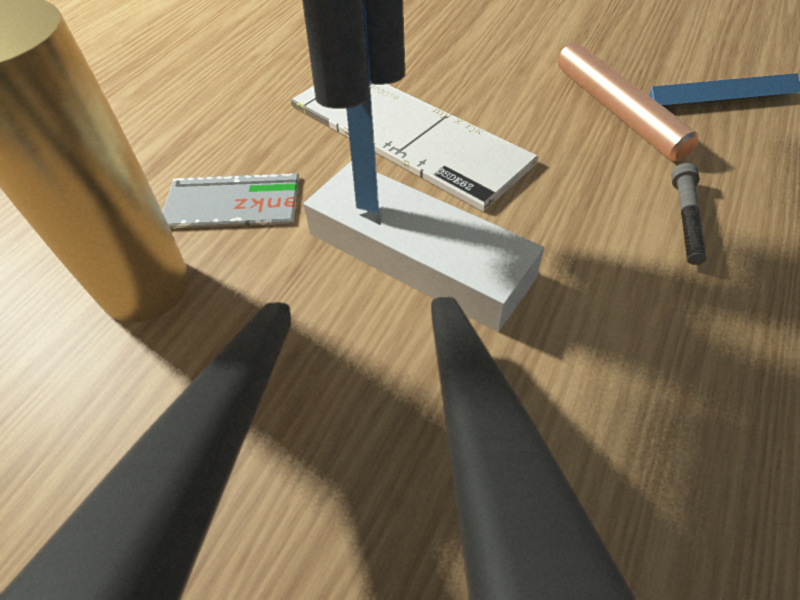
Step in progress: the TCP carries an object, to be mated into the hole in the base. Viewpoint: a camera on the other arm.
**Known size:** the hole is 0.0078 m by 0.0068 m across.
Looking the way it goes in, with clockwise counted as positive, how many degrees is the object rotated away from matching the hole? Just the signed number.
-7
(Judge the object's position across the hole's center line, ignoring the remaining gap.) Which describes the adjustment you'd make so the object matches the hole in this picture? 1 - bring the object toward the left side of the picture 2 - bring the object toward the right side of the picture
2
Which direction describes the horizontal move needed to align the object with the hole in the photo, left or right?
Right
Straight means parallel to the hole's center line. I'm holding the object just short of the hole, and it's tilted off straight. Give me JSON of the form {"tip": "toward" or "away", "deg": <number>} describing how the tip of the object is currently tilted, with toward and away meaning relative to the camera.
{"tip": "toward", "deg": 15}
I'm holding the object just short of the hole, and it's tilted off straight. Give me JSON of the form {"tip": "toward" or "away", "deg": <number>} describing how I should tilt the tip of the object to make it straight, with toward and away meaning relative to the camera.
{"tip": "away", "deg": 15}
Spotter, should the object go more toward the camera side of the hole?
Yes
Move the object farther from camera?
No
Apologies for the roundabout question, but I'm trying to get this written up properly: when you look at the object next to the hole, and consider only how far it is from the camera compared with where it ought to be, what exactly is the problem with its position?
It's too far from the camera
